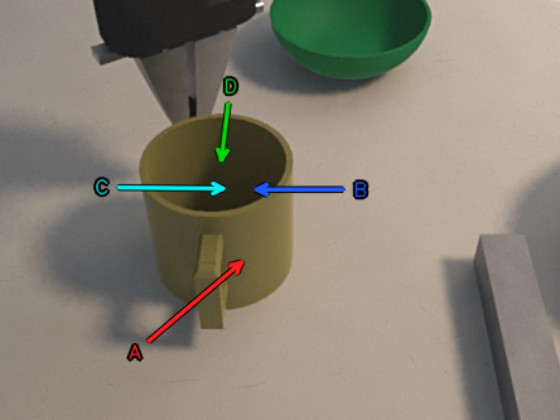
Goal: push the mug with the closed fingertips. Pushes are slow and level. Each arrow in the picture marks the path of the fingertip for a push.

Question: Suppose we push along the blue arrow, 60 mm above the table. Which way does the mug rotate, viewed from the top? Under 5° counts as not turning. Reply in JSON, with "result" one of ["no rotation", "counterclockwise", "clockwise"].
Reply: {"result": "no rotation"}
